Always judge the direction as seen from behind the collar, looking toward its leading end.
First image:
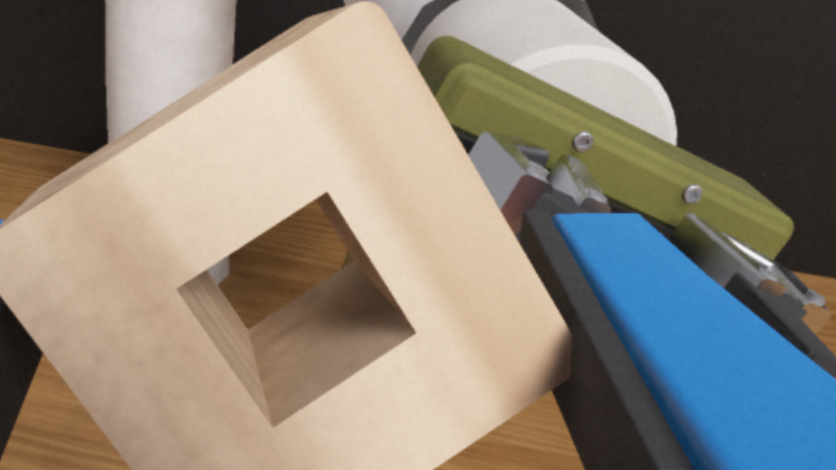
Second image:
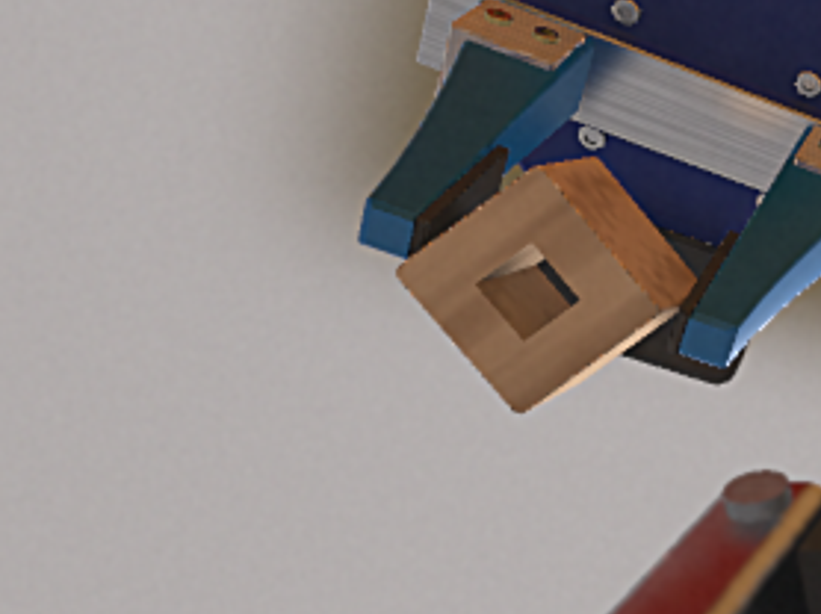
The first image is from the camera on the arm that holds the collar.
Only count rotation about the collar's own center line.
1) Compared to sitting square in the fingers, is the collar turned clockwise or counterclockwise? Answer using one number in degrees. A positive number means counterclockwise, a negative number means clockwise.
+32
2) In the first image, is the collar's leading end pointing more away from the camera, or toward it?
Away
